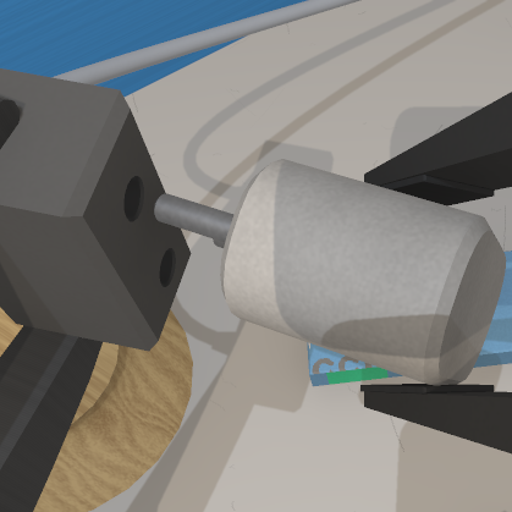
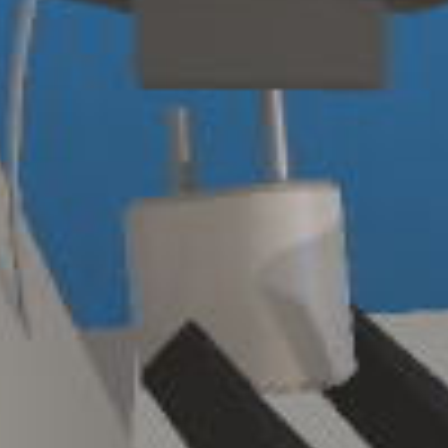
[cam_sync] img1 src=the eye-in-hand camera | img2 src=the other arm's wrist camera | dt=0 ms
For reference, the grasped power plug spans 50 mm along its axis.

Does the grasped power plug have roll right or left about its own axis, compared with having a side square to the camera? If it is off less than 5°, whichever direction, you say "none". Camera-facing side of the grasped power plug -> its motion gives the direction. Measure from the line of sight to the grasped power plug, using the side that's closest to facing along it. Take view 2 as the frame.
left
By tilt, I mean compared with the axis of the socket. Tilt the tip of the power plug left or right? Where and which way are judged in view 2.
Right
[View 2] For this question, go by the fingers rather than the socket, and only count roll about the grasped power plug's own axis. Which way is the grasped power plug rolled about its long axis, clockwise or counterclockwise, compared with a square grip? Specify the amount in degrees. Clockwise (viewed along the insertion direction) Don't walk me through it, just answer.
clockwise, 3°
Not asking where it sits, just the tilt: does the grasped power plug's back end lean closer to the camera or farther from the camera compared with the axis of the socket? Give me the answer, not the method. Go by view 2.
closer
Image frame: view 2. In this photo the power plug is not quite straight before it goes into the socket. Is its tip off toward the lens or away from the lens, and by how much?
Away from the lens, 12°
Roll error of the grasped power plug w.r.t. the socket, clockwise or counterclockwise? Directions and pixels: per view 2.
counterclockwise
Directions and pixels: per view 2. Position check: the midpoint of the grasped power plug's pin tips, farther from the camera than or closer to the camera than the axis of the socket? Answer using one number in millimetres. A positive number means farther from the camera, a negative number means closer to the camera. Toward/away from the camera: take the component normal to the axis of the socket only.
+8.5
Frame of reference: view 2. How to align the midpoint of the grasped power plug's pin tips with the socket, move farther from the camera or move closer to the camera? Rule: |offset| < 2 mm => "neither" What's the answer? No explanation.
closer
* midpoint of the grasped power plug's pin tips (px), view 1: (191, 221)
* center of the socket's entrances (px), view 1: (152, 235)
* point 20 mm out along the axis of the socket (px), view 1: (278, 260)
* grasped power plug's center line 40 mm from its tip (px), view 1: (415, 292)
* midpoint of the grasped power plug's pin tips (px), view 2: (221, 97)
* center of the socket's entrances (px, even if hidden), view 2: (254, 87)
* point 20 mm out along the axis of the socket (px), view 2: (253, 207)
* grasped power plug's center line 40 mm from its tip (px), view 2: (241, 330)
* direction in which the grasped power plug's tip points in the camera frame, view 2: [-0.09, -1.00, -0.01]
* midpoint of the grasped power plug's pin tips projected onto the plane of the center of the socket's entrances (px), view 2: (222, 85)
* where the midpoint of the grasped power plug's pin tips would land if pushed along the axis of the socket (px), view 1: (178, 218)
